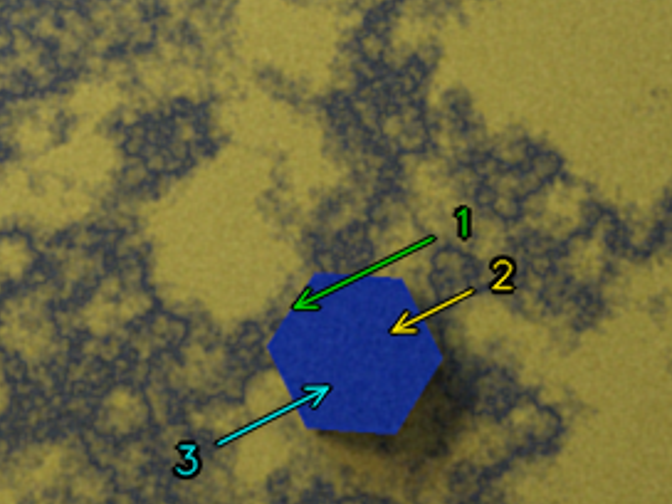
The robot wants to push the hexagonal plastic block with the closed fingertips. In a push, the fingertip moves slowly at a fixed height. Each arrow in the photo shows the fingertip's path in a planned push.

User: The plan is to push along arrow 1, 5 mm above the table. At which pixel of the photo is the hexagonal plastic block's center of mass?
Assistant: [353, 352]

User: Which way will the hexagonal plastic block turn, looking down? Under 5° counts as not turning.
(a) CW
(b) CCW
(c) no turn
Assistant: b
